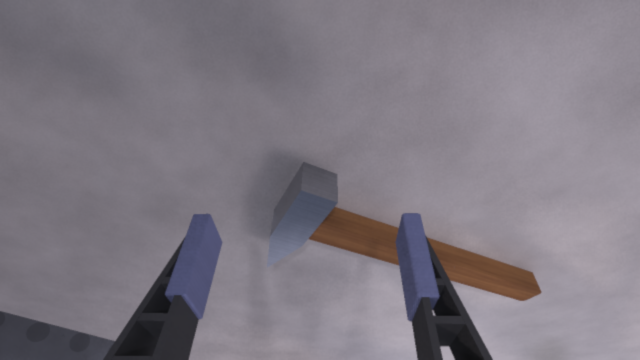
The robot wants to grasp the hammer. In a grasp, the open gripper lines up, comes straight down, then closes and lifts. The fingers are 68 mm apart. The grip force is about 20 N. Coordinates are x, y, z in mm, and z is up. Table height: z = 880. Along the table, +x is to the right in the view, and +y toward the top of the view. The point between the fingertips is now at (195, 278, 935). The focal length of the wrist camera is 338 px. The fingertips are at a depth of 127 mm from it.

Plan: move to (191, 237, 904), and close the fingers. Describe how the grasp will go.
The fingers miss it, and close on air.

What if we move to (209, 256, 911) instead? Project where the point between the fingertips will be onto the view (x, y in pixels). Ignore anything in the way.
(340, 215)
